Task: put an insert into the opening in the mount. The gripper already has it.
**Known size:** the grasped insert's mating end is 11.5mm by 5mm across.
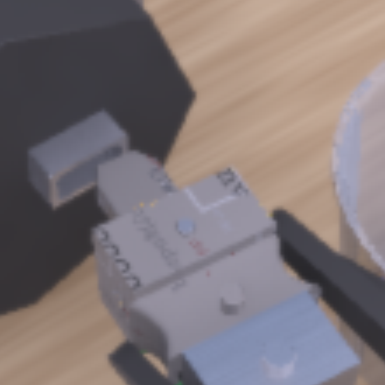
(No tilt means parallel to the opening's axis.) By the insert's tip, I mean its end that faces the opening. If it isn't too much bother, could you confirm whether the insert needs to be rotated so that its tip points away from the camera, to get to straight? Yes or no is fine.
No
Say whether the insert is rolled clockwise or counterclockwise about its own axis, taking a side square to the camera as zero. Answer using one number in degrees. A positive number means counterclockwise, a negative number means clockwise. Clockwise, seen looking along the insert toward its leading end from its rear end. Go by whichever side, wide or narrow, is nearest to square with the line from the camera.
-19.2
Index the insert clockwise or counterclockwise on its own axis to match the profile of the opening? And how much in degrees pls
Clockwise, 0.9°
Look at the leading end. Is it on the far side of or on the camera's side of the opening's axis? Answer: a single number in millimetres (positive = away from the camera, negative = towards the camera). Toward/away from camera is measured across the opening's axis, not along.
+1
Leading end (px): (115, 164)
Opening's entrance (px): (89, 171)
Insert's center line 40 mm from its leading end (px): (240, 340)
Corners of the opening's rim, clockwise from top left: (56, 178), (121, 141), (121, 165), (57, 201)
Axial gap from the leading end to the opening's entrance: 1 mm
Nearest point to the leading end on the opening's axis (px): (94, 177)
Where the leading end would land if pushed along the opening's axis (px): (110, 158)
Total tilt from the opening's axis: 8.3°
